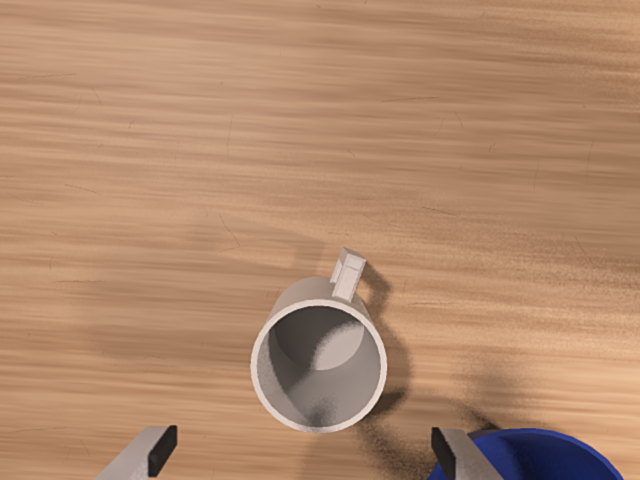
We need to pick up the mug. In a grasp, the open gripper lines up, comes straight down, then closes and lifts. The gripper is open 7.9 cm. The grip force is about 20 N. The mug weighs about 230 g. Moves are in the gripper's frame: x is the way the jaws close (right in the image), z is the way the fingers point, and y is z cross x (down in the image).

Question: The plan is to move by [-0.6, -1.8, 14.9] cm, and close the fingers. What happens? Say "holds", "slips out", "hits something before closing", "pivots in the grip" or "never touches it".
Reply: holds
